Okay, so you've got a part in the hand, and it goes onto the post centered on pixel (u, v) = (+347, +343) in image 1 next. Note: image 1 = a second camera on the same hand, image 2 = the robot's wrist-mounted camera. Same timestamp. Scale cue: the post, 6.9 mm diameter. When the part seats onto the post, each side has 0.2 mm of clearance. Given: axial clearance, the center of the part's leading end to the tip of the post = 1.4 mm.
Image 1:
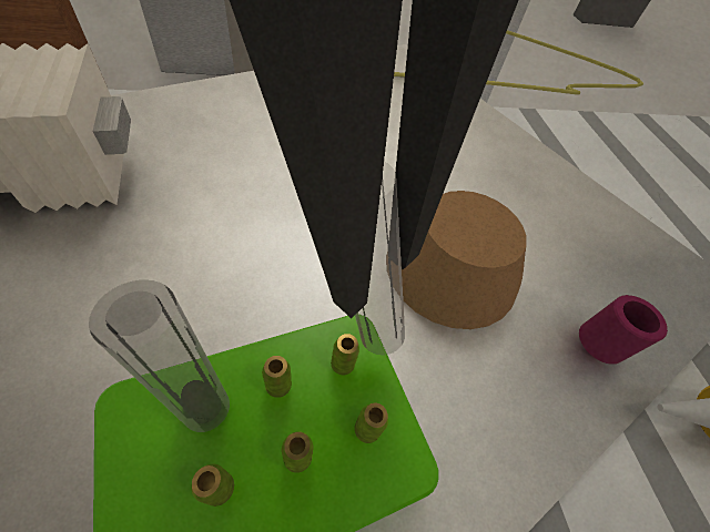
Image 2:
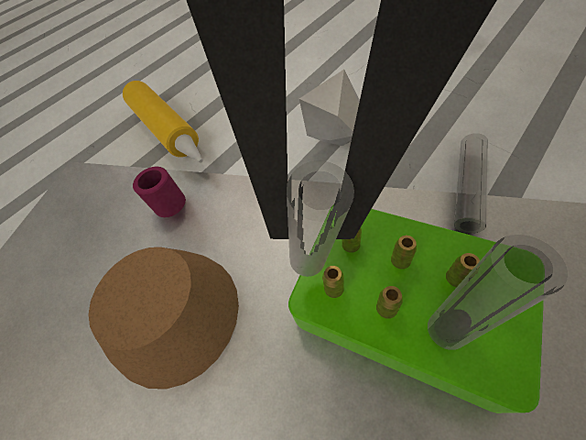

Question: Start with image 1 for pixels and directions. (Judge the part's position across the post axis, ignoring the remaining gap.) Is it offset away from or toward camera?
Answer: Away
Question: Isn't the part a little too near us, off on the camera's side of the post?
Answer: No
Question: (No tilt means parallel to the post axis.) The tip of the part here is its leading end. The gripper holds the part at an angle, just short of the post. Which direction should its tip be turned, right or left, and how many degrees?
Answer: Left, 14 degrees
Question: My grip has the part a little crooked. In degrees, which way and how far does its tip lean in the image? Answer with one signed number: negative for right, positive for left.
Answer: -14°
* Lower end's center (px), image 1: [382, 335]
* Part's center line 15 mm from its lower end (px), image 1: [377, 302]
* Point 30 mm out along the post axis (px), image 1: [363, 275]
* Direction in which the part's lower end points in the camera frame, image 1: [0.13, 0.63, 0.77]
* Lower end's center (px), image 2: [307, 259]
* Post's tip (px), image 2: [332, 273]
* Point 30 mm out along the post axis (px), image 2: [328, 222]
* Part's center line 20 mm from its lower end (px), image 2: [310, 240]
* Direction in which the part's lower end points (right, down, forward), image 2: [0.00, 0.36, 0.93]
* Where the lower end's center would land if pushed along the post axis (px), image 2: [307, 260]
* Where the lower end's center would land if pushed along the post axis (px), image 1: [381, 337]
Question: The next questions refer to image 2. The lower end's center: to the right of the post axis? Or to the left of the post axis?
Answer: Left
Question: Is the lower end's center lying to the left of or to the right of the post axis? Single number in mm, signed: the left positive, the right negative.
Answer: 7
